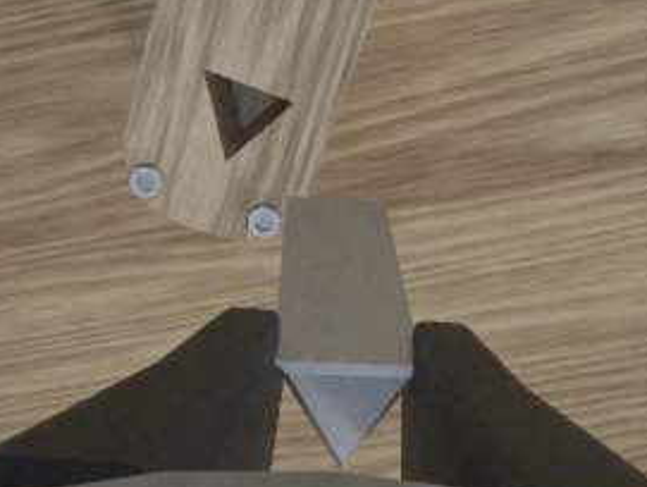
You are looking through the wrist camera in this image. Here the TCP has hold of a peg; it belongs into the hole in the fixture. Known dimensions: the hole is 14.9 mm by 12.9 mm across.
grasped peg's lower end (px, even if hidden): (334, 223)
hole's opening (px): (241, 111)
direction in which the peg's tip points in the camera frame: [-0.07, -0.45, 0.89]
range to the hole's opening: 14.4 cm
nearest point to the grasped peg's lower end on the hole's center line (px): (225, 139)
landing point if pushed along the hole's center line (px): (336, 186)
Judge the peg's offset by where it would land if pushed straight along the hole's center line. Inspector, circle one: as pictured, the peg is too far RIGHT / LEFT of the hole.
Right
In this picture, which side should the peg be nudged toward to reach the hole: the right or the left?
It should be nudged toward the left.
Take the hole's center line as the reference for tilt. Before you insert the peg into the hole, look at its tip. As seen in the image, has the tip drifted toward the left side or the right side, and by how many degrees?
The left side, 2 degrees
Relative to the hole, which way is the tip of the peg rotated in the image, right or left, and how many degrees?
Left, 2 degrees
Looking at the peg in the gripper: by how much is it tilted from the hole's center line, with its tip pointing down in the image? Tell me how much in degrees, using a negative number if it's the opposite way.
-1
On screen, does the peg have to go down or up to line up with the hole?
Up
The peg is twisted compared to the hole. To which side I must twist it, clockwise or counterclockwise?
Clockwise
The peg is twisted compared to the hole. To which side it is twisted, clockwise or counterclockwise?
Counterclockwise
